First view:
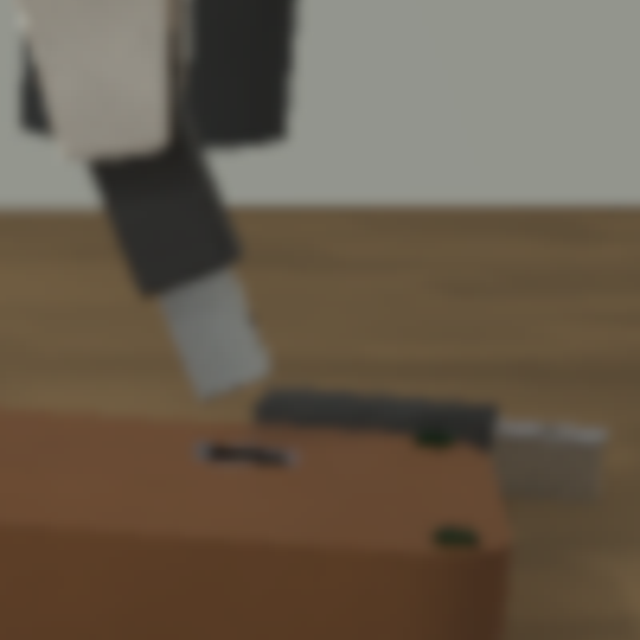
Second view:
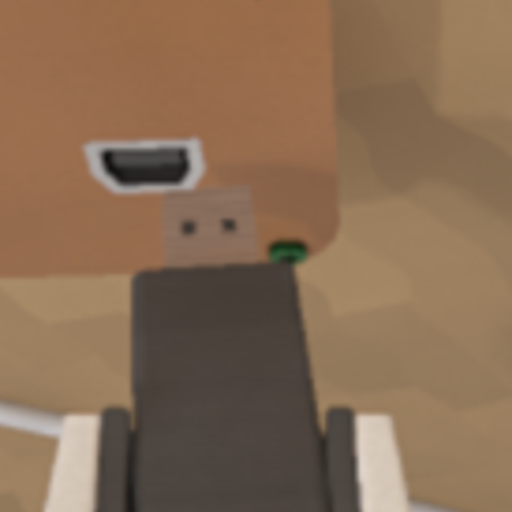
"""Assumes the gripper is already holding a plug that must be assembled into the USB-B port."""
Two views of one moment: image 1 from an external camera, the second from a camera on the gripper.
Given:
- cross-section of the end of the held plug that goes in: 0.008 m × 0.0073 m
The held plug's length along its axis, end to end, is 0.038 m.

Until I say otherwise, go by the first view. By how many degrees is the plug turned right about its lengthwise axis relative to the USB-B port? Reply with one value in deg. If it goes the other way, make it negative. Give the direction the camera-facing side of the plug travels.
-4
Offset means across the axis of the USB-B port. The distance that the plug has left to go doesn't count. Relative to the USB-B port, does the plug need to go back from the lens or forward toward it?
Forward toward the lens, 6 mm.
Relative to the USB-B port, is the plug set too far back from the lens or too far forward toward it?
Too far back from the lens, 6 mm.
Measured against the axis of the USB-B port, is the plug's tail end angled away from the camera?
Yes
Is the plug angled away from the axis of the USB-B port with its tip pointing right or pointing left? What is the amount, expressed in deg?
26 deg right
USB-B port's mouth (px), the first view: (247, 455)
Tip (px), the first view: (237, 385)
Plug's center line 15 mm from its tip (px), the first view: (183, 251)
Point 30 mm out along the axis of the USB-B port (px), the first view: (271, 164)
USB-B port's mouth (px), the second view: (147, 166)
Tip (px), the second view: (206, 218)
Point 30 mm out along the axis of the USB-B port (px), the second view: (134, 501)
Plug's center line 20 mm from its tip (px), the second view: (219, 380)
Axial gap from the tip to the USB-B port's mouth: 6 mm
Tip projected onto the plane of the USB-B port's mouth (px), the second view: (206, 157)
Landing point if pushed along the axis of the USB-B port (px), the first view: (232, 444)
